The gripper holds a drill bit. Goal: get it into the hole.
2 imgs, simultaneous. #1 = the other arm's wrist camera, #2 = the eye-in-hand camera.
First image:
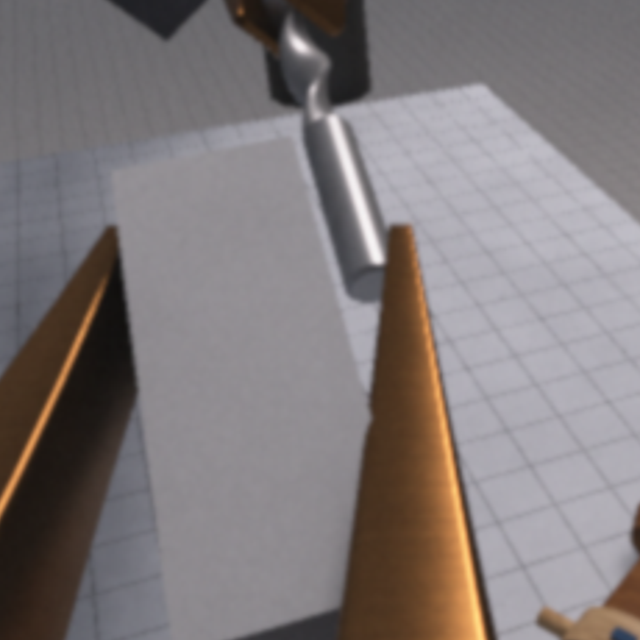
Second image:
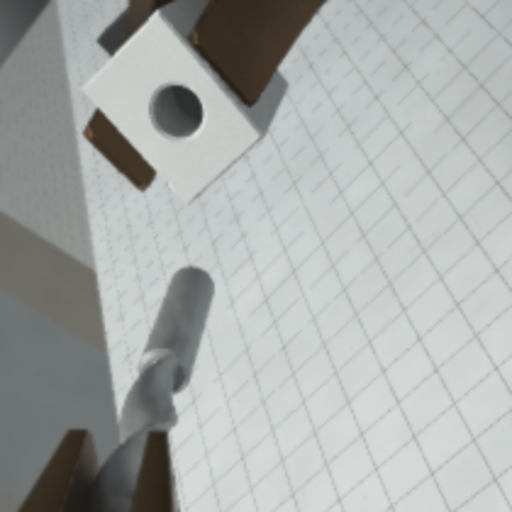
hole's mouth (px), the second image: (177, 112)
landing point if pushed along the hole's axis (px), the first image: (381, 309)
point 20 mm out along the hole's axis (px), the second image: (152, 140)
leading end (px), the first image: (375, 287)
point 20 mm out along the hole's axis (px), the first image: (192, 109)
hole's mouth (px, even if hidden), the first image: (217, 230)
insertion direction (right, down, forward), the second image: [0.06, -0.53, 0.85]
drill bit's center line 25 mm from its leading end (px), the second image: (171, 352)
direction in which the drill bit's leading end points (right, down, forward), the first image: [0.31, 0.72, -0.63]
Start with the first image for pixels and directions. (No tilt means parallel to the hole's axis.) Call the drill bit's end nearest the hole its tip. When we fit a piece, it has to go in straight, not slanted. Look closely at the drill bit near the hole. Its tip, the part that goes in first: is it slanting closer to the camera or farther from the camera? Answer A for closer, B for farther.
A
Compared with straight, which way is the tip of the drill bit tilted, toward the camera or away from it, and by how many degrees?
Toward the camera, 3°
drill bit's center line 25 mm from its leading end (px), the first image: (336, 163)
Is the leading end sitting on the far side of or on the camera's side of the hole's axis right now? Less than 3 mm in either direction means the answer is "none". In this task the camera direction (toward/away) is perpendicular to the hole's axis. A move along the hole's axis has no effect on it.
far side
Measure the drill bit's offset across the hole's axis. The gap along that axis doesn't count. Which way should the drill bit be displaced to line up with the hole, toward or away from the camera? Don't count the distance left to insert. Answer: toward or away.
toward
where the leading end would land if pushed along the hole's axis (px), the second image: (196, 278)
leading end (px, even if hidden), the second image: (193, 285)
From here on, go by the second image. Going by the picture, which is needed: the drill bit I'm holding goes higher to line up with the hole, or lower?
higher
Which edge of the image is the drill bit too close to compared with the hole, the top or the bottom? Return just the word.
bottom
